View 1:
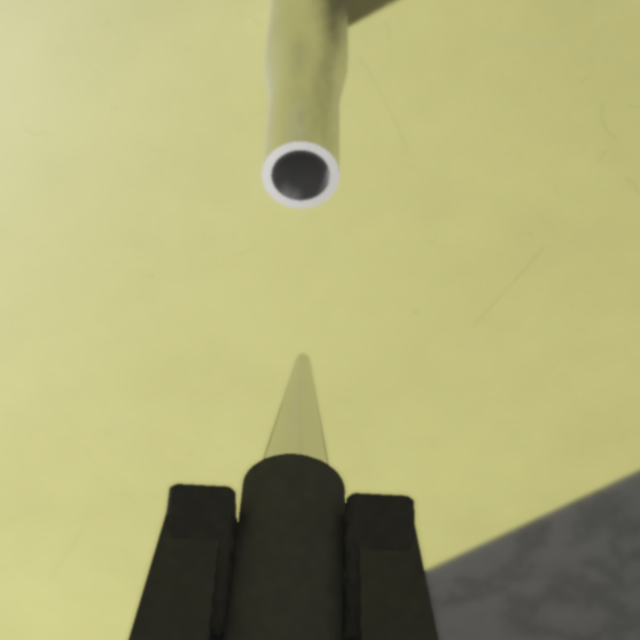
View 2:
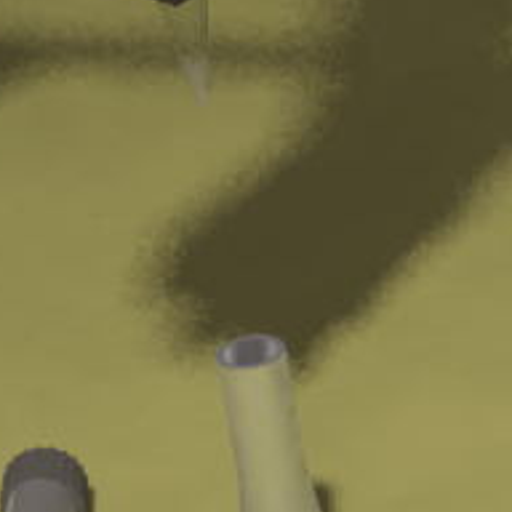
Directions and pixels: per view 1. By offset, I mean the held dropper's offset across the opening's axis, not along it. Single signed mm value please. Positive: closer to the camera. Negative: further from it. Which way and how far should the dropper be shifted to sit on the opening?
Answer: -1.7
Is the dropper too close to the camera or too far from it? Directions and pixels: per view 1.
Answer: Too close
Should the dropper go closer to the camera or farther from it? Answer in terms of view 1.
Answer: Farther
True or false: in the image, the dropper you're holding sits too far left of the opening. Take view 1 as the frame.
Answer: False
